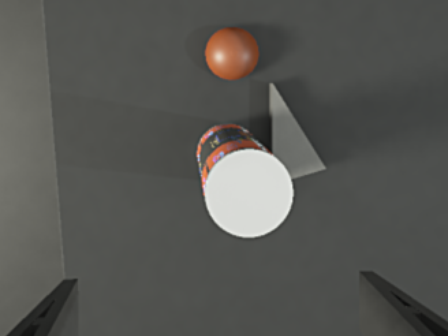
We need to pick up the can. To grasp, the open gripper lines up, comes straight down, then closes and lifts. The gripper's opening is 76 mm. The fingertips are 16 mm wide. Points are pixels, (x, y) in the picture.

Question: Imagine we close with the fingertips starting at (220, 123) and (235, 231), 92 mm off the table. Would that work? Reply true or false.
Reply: true
